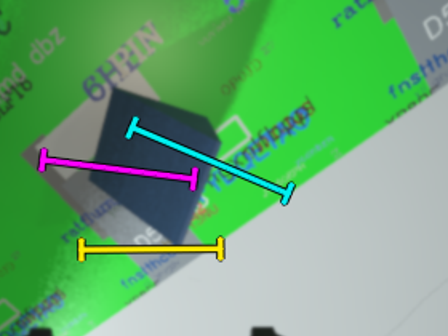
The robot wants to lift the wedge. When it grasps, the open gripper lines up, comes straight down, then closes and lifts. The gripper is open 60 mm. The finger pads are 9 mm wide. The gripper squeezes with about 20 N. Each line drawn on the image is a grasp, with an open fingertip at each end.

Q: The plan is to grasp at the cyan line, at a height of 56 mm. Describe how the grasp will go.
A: The fingers miss it, and close on air.
